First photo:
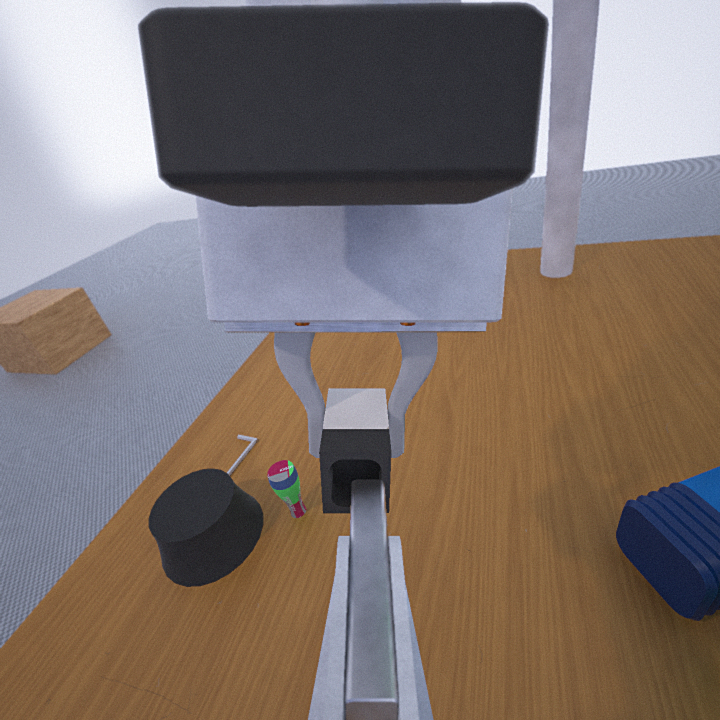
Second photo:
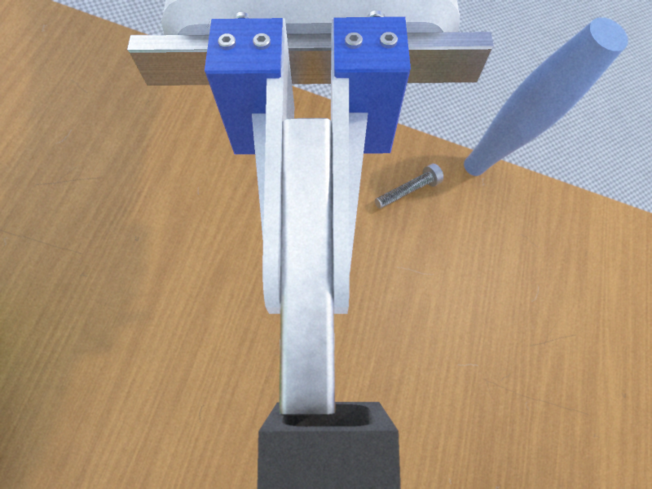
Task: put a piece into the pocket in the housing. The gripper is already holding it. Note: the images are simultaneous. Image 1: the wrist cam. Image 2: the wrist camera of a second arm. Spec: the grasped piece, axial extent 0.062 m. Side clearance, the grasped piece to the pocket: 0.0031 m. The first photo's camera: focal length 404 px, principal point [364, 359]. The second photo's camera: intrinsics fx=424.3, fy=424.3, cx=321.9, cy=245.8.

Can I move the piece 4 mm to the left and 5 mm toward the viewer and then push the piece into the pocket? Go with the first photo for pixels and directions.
Yes. It's already straight, so go ahead.
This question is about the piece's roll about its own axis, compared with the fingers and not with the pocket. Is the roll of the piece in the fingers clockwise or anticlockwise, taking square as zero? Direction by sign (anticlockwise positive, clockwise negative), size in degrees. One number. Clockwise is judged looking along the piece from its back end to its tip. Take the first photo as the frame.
0
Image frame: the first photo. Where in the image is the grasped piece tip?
[367, 495]
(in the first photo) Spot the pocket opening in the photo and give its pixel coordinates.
[355, 484]
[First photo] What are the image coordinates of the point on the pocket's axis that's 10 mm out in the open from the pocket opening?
[355, 506]
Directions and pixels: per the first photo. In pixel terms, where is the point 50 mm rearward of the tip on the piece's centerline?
[370, 655]
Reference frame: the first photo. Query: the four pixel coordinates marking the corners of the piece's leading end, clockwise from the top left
[351, 478], [384, 478], [383, 511], [352, 511]
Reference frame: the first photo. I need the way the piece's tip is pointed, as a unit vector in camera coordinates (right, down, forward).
[0.00, -0.44, 0.90]
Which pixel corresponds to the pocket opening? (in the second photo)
[328, 414]
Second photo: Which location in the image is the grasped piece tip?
[308, 408]
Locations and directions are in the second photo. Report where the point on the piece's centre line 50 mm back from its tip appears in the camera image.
[308, 180]
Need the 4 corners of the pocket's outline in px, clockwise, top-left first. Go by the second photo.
[289, 404], [367, 404], [378, 426], [278, 426]
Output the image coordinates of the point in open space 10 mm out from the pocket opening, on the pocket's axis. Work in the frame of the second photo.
[327, 361]
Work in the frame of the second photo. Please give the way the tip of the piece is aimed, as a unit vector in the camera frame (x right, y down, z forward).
[0.01, 0.98, -0.18]
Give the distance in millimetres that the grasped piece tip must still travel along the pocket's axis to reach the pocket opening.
0 mm
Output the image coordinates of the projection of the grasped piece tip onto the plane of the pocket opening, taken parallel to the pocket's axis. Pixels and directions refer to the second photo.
[308, 409]
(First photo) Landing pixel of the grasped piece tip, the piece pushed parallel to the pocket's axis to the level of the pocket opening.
[367, 495]
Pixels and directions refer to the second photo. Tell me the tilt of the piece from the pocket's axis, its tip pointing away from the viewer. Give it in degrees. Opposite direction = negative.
0
